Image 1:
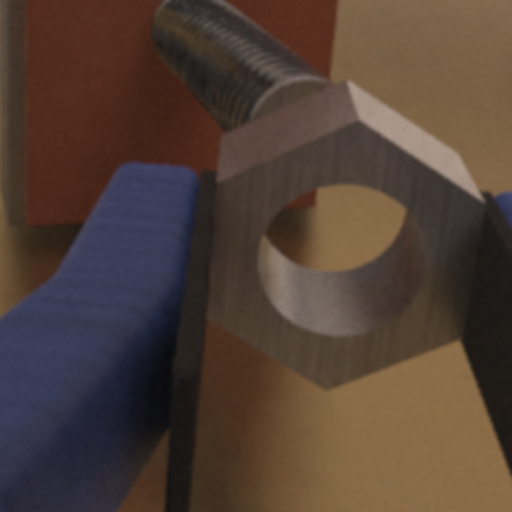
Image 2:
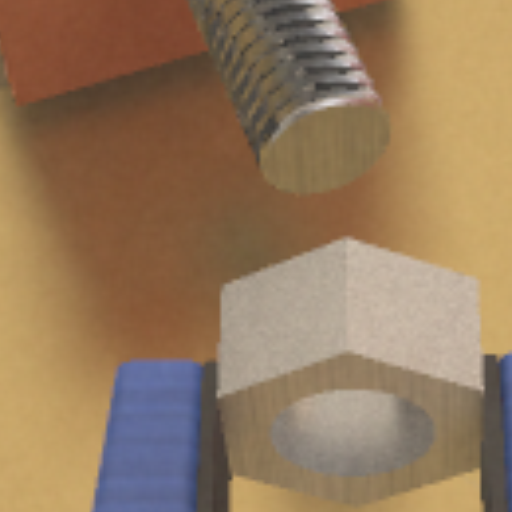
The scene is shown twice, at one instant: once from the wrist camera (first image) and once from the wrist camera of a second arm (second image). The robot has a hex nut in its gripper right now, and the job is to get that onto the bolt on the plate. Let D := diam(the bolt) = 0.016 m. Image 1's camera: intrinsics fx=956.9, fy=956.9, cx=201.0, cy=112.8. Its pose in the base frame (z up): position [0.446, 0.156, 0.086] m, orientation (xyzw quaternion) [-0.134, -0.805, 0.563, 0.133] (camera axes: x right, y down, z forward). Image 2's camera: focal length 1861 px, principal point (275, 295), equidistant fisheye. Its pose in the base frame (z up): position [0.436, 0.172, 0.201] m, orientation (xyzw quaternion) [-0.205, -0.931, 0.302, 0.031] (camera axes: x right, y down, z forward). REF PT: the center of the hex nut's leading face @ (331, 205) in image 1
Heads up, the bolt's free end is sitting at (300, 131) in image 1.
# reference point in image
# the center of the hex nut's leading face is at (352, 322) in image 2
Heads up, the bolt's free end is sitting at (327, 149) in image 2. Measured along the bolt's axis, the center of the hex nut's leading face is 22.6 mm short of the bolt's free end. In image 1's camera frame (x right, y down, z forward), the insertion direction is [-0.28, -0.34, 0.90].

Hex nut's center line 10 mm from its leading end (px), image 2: (352, 404)
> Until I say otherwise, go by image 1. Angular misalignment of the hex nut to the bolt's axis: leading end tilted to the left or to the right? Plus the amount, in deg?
19° right
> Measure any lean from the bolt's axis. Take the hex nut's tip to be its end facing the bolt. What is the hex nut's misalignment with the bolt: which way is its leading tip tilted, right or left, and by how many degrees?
Right, 19 degrees
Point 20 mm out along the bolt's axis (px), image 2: (391, 287)
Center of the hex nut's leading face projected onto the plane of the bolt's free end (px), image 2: (282, 163)
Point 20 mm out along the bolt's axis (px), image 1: (364, 192)
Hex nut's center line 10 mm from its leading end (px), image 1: (339, 245)
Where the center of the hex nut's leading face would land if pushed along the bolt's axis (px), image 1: (263, 133)
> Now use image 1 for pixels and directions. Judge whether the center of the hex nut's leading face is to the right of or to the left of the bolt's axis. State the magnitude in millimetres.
5.3 mm left
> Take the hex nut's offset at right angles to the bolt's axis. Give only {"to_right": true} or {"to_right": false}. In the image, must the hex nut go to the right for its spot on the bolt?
{"to_right": true}
